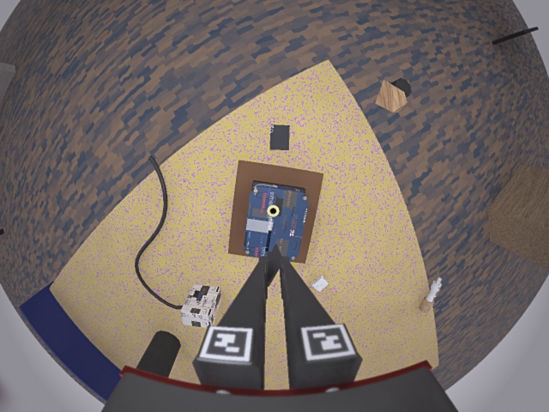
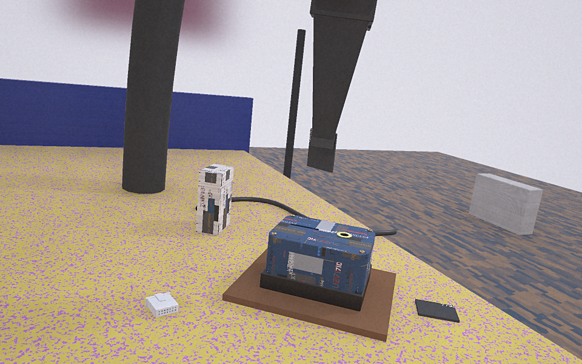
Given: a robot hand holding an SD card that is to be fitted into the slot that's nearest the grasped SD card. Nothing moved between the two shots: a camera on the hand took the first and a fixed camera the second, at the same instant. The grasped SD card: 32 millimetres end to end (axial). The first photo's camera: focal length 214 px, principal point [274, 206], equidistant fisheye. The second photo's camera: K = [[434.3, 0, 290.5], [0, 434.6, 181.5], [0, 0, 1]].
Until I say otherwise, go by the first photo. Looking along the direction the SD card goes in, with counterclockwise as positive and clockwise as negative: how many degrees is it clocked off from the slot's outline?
-18°
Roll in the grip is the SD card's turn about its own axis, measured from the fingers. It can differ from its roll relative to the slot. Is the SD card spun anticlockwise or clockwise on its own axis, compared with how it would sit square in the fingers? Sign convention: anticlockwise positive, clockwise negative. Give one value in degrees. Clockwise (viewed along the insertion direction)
-27
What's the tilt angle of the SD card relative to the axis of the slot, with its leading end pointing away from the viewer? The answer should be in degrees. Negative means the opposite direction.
-1
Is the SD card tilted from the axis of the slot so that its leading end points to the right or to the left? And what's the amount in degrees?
left, 5°
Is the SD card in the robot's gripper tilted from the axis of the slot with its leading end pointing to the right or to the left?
left
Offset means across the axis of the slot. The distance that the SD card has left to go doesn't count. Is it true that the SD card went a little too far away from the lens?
No
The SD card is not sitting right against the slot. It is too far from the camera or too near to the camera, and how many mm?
Too near to the camera, by 7.0 mm.
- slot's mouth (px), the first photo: [268, 241]
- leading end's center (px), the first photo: [270, 255]
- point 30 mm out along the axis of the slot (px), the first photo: [268, 252]
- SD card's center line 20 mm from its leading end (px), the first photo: [272, 266]
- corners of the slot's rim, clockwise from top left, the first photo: [268, 230], [271, 230], [268, 251], [265, 251]
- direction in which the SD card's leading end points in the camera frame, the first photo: [-0.12, -0.22, 0.97]
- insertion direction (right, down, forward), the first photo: [-0.03, -0.22, 0.98]
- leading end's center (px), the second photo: [319, 169]
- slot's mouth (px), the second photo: [304, 226]
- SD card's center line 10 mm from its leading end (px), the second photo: [320, 157]
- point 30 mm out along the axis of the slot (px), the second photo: [308, 193]
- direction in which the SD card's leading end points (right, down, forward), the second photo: [-0.08, 0.94, 0.32]
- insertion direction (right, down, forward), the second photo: [-0.10, 0.97, 0.24]
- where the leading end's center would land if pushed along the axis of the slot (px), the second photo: [312, 228]
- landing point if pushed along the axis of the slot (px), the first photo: [269, 235]
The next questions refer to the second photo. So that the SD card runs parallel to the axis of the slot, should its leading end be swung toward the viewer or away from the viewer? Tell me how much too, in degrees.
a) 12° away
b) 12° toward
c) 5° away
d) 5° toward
d
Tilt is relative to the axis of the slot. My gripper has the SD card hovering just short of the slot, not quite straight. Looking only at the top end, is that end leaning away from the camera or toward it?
Toward the camera.
